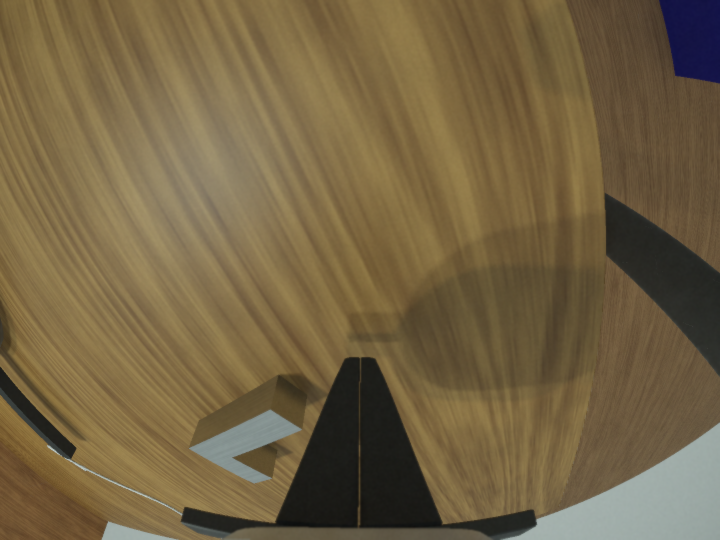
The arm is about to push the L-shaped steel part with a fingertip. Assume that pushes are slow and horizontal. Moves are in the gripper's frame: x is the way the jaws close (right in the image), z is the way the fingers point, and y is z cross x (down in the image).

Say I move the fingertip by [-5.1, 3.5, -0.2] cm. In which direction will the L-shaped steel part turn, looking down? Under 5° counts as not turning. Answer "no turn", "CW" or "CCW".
CCW
